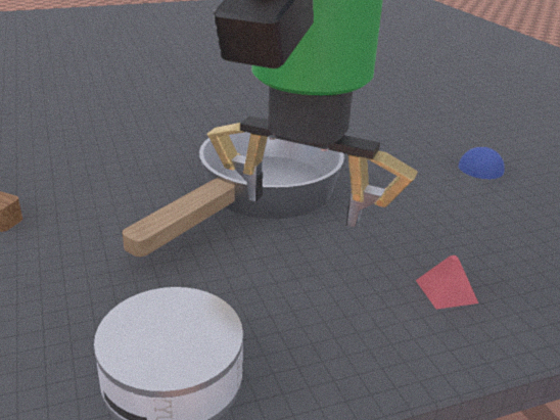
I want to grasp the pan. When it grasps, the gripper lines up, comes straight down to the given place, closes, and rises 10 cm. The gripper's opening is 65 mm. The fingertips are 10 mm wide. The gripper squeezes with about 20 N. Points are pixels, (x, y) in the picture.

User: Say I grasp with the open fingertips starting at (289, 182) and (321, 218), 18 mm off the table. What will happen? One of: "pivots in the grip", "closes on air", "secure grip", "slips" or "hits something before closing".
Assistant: pivots in the grip
